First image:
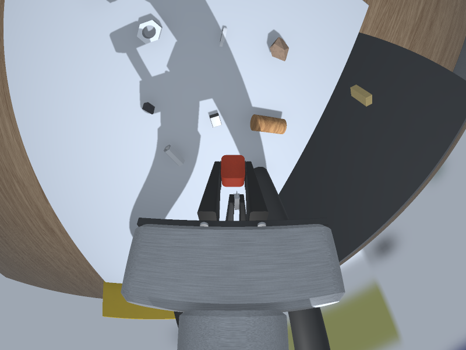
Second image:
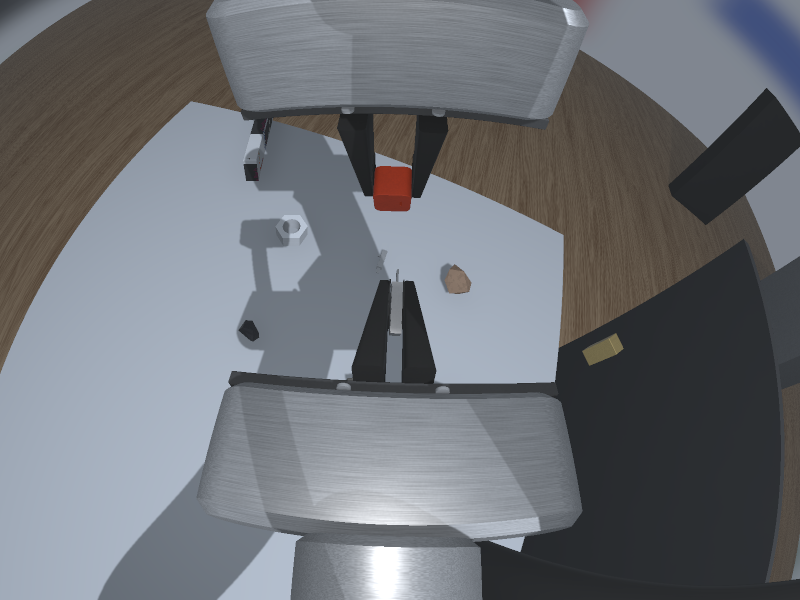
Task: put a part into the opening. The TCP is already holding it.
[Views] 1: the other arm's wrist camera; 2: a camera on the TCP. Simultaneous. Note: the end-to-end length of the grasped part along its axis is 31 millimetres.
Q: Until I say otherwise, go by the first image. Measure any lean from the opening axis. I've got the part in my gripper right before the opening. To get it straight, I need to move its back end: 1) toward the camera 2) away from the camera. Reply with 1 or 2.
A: 2
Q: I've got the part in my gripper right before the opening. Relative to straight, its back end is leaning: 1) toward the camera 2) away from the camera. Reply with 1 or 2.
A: 1
